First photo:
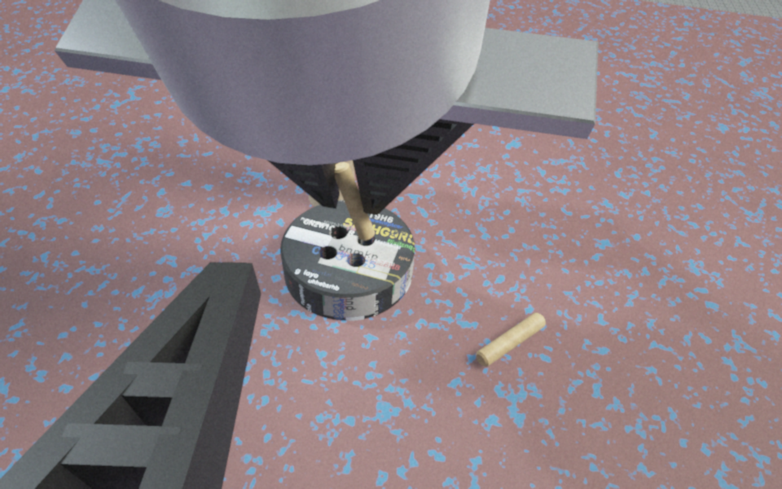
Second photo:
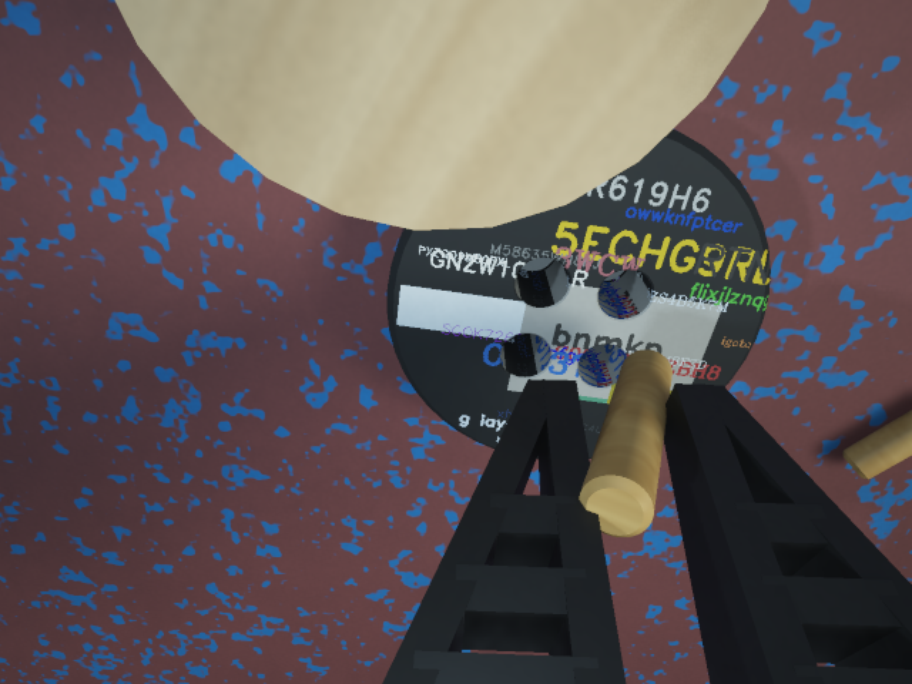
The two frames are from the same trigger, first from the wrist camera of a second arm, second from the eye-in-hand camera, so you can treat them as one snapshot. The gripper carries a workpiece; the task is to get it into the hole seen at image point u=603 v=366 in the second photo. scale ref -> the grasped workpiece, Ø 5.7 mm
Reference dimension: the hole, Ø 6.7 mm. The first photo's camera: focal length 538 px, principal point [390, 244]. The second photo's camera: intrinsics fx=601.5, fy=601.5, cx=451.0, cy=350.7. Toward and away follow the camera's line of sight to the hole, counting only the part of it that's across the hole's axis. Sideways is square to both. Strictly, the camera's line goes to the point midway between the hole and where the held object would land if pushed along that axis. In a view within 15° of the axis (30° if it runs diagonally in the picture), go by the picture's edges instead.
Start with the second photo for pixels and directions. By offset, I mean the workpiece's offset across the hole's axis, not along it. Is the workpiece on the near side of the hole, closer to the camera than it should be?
Yes
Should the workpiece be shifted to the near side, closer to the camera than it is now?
No
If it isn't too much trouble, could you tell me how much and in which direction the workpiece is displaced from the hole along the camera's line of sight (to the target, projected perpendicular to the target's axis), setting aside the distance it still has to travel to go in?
2.5 mm toward the camera
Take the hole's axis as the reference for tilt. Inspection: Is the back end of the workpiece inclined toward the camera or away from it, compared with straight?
The back end is inclined 15° toward the camera.
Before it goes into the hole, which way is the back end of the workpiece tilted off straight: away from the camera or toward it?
The back end is tilted 15° toward the camera.
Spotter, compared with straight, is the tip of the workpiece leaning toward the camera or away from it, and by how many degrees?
Away from the camera, 15°
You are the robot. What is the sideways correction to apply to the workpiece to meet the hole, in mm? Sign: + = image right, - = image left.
-4.7 mm
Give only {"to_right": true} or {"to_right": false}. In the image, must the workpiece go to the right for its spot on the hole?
{"to_right": false}
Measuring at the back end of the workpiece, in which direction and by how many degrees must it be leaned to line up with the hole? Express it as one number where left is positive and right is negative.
-15°
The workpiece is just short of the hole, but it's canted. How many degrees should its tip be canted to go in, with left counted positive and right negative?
+15°
